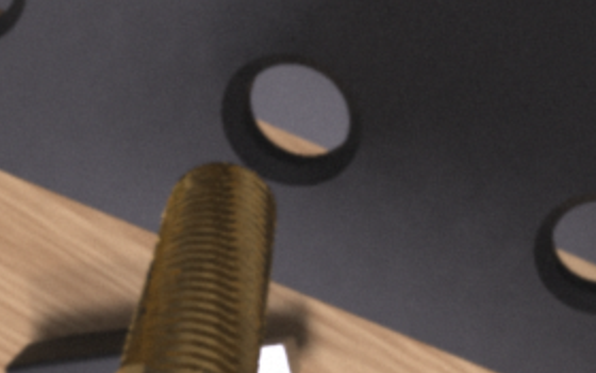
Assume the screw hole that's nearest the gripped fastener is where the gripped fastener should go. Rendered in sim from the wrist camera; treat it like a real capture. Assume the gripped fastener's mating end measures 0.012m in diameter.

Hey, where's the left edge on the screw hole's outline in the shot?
(238, 121)
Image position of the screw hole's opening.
(291, 121)
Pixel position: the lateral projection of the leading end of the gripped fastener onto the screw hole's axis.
(259, 163)
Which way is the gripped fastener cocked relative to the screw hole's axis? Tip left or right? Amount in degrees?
left, 12°
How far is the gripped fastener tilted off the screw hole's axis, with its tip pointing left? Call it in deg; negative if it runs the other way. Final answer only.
12
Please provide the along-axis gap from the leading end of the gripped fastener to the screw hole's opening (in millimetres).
15 mm
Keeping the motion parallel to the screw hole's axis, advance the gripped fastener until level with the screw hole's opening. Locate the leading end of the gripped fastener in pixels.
(257, 163)
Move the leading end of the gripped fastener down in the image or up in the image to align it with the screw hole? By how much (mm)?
up, 5 mm
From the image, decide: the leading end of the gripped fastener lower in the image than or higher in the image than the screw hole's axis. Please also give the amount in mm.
lower, 5 mm
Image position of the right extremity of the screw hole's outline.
(345, 121)
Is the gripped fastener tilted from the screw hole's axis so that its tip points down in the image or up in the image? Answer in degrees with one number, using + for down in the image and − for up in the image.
0
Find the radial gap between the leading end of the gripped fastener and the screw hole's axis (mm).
7 mm
